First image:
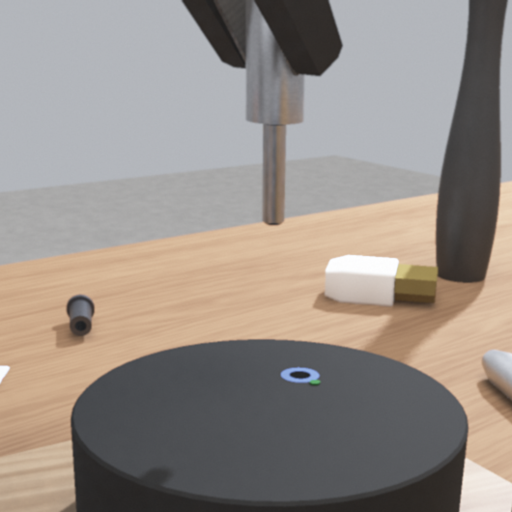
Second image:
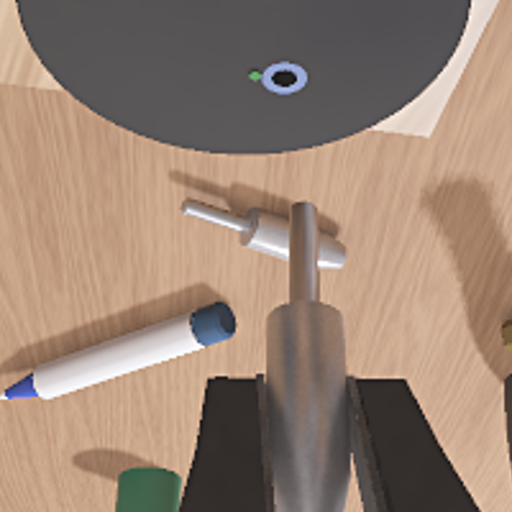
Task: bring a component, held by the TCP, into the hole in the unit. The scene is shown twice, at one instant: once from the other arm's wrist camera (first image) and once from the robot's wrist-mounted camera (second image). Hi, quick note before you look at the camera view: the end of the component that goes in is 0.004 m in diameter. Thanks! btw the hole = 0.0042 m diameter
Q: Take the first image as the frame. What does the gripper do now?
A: Move the component 5.8 mm right and 2.9 mm to the far side. Then push it straight in.
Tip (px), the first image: (273, 223)
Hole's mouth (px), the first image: (300, 375)
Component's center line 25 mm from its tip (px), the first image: (275, 77)
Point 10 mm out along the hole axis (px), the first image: (301, 326)
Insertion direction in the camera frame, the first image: [-0.04, 0.93, 0.37]
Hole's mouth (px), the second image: (284, 78)
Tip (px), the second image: (303, 206)
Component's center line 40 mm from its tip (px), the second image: (308, 494)
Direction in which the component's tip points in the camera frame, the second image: [0.02, -0.74, 0.67]
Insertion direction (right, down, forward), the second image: [0.00, -0.75, 0.66]
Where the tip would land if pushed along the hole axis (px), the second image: (298, 52)
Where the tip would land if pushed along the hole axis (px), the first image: (269, 380)
